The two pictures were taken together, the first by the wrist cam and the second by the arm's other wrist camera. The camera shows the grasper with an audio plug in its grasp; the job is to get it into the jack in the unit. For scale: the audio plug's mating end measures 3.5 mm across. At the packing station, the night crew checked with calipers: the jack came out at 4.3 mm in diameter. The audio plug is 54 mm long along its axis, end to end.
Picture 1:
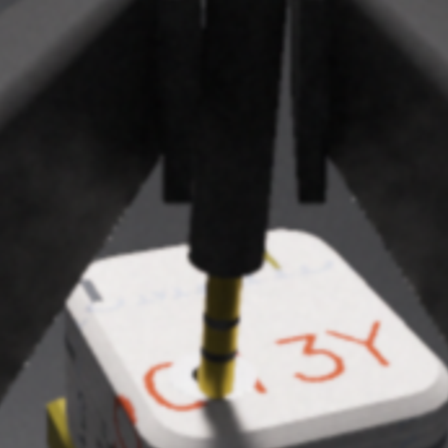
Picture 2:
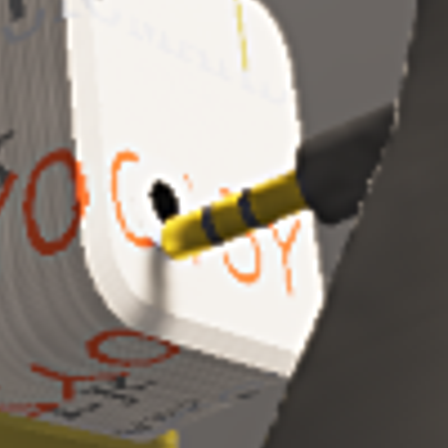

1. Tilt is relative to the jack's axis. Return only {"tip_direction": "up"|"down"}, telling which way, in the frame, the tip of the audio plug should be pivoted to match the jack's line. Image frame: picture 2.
{"tip_direction": "down"}

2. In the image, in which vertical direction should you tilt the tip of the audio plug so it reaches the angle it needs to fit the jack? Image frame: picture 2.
Down

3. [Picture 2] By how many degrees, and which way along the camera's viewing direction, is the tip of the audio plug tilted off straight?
2° toward the camera

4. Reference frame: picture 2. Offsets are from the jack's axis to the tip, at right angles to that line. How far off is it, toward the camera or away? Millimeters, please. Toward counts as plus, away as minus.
+3.2 mm

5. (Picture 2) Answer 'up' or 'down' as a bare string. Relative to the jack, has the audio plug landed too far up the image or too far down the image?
down
